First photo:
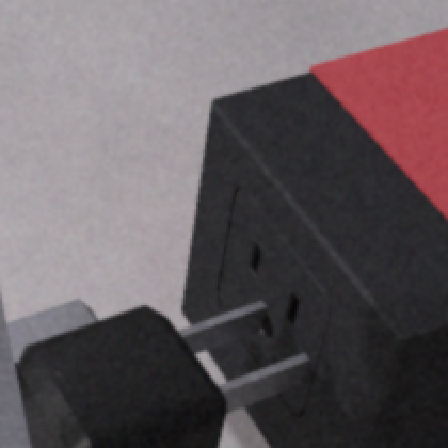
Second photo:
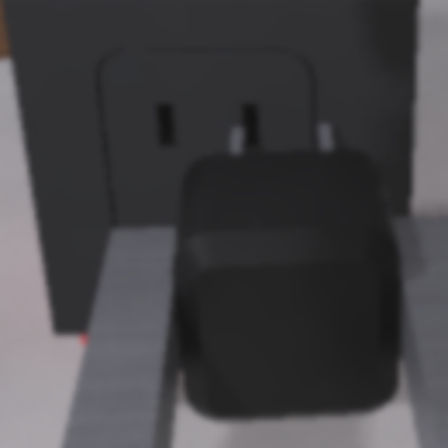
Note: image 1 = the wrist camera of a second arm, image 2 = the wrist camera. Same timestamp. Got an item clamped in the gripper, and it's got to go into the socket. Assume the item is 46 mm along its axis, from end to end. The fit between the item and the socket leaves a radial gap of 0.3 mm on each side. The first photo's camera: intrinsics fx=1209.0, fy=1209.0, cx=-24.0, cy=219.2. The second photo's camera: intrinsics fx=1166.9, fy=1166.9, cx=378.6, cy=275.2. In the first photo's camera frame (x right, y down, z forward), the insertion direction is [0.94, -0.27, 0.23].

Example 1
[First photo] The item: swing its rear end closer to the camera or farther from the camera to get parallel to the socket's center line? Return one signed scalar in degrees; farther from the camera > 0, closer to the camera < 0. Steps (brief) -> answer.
Tip at [278, 360]
30 mm back along its center line: [125, 417]
If it were straight, that would be at [120, 413]
The difference has a component of 2.7 px closer to the camera
At about 1.76 px/mm, that's 2.7 / 1.76 = 1.5 mm
Its rear end leans asin(1.5 / 30) = 3° that way, so its tip points farther from the camera
Answer: 3

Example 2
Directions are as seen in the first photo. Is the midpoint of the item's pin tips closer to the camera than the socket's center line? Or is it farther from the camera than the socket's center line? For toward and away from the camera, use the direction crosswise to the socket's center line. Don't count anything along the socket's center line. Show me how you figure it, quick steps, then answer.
The first photo: tip at [278, 360], socket at [268, 303]
The second photo: tip at [283, 176], socket at [210, 157]
Let g be the gap along the axis, d the offset away from the first photo's camera, and s the offset downward in the first photo
s ≈ 9.9 mm
In the first photo it looks 1.7 mm out along the axis: 0.91 g + 0.42 d - 0.01 s = 1.7
In the second photo it looks 0.6 mm out along the axis: 0.44 g + 0.84 d + 0.31 s = 0.6
Solving: g = 4.4 mm, d = -5.2 mm
Answer: closer

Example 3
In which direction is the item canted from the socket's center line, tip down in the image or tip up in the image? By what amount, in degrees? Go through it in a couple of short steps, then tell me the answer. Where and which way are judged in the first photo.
Tip at [278, 360]
30 mm back along its center line: [125, 417]
If it were straight, that would be at [120, 413]
The difference has a component of 4.9 px down in the image
At about 6.12 px/mm, that's 4.9 / 6.12 = 0.8 mm
Its rear end leans asin(0.8 / 30) = 2° that way, so its tip points up in the image
Answer: 2° up

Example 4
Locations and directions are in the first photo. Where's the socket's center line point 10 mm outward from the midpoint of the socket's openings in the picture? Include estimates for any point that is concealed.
[219, 319]

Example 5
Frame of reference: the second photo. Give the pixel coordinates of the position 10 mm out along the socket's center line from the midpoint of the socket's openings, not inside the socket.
[204, 187]

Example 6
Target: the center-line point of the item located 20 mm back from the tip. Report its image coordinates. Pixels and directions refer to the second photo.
[286, 238]

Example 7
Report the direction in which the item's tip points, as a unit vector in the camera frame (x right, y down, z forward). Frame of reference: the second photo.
[-0.09, -0.50, 0.86]

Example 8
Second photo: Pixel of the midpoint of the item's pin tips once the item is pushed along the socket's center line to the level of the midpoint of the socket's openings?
[284, 163]

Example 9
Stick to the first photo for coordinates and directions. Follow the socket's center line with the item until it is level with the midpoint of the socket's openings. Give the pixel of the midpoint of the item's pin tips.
[300, 352]
